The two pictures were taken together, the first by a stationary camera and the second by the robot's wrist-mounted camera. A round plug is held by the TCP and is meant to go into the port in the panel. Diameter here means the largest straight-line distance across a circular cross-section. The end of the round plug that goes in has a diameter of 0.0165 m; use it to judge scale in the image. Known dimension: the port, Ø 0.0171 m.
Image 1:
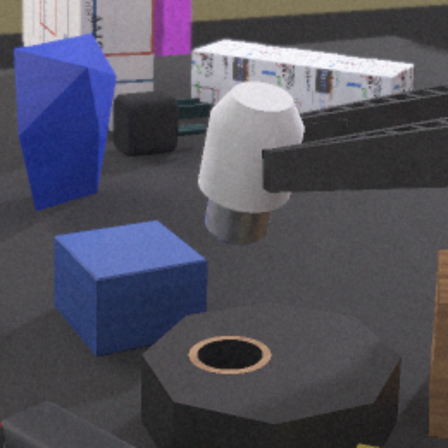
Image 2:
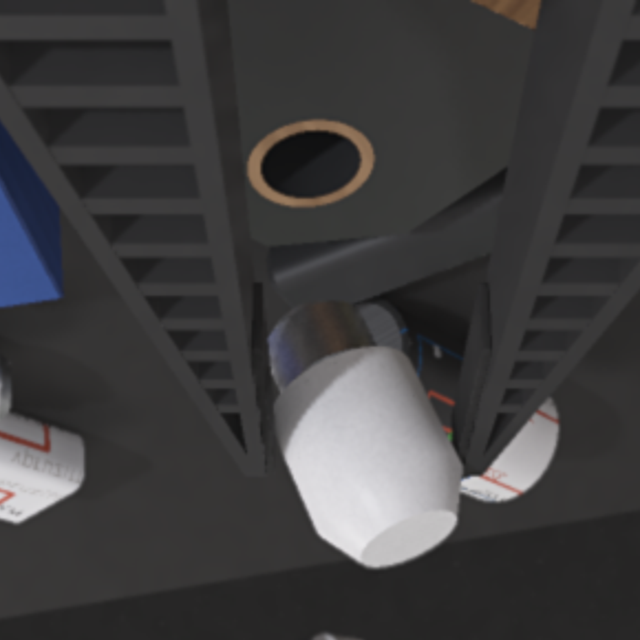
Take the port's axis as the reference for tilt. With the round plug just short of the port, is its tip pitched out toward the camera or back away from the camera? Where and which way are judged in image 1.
Back away from the camera

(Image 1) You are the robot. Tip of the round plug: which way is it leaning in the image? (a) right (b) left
b

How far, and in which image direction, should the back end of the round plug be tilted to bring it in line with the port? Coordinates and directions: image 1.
8° to the left

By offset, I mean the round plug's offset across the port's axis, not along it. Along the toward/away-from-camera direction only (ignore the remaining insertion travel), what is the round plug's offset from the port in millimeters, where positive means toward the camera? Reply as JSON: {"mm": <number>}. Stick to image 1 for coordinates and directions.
{"mm": -4}
